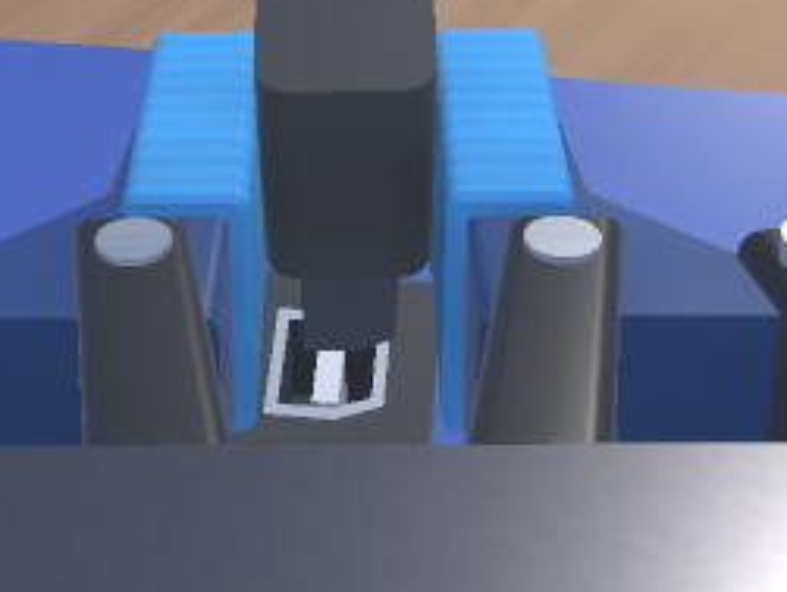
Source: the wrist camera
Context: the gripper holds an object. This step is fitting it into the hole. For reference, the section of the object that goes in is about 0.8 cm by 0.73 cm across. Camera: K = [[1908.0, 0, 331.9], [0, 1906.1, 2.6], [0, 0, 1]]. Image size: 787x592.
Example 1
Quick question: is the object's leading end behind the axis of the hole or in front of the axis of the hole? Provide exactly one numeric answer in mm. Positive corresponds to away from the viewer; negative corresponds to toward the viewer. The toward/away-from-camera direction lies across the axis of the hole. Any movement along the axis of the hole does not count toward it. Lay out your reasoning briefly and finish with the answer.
Tip at (350, 310), hole at (328, 364)
Gap along the axis ≈ 10.8 mm
Pushed straight in, it lands at (350, 383)
Its miss has a component of 19.7 px toward the viewer
Scale that way ≈ 10.16 px/mm
Offset = 19.7 / 10.16 = 1.9 mm
Final answer: -1.9

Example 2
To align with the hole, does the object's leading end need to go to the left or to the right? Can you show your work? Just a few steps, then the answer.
Tip at (350, 310), hole at (328, 364)
Gap along the axis ≈ 10.8 mm
Pushed straight in, it lands at (350, 383)
Its miss has a component of 21.8 px to the right
Scale that way ≈ 11.87 px/mm
Offset = 21.8 / 11.87 = 1.8 mm
Final answer: Left

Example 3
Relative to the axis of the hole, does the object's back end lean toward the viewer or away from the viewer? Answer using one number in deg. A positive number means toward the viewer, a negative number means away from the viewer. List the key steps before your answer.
Tip at (350, 310)
30 mm back along its center line: (345, 62)
If it were straight, that would be at (349, 57)
The difference has a component of 4.5 px toward the viewer
At about 10.85 px/mm, that's 4.5 / 10.85 = 0.4 mm
Its back end leans asin(0.4 / 30) = 1° that way, so its tip points away from the viewer
Final answer: 1

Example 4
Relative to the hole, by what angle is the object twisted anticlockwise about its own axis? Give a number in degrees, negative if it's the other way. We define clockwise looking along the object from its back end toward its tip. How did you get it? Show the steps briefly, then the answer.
Across its tip, its midline runs from (304, 310) to (396, 309)
Matched to the hole, that would run from (305, 306) to (396, 313)
So it's rolled about 6° anticlockwise
Final answer: 6

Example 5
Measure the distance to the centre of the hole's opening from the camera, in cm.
16.4 cm

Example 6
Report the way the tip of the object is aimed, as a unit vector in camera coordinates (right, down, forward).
[0.02, 0.68, 0.73]

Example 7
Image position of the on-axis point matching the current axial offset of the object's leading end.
(327, 290)
